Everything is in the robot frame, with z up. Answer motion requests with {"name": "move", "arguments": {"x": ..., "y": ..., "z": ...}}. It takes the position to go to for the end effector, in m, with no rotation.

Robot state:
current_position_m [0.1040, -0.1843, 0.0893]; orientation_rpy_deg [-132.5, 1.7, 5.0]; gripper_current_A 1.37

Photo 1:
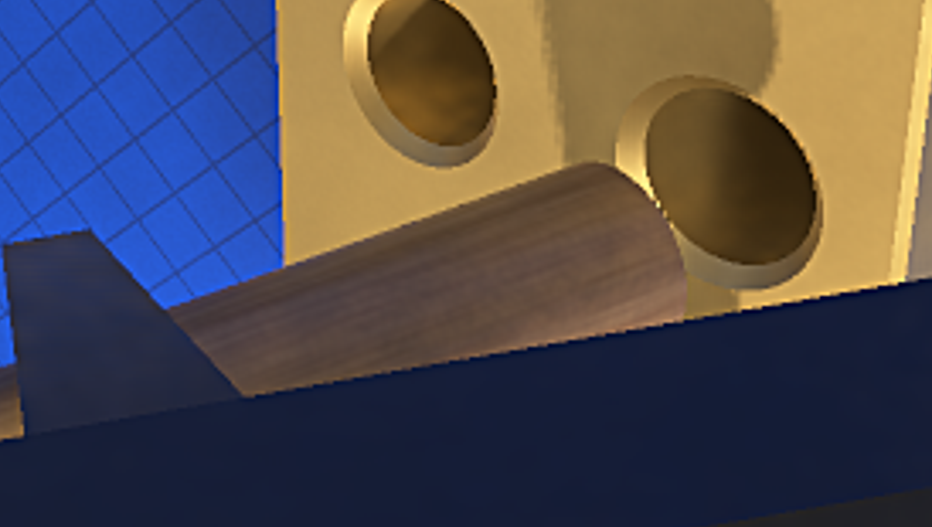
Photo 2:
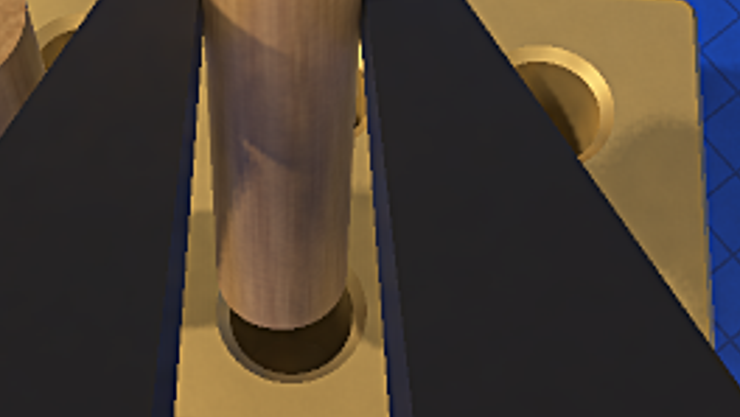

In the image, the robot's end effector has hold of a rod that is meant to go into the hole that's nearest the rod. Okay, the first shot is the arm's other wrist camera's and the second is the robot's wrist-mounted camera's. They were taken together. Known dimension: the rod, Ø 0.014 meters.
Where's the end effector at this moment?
[0.1040, -0.1843, 0.0893]
